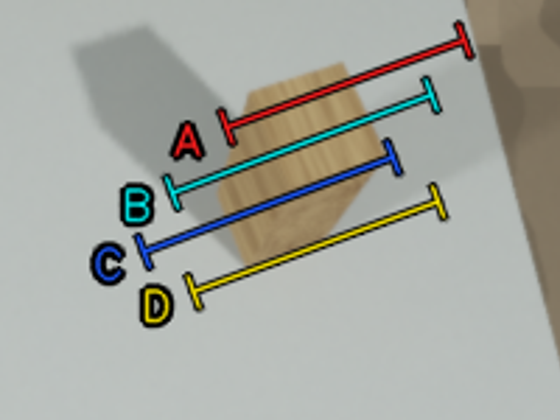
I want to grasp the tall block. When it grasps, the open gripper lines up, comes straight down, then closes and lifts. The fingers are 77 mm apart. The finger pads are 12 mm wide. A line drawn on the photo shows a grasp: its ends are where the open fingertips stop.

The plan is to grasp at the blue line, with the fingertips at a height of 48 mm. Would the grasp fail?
No.
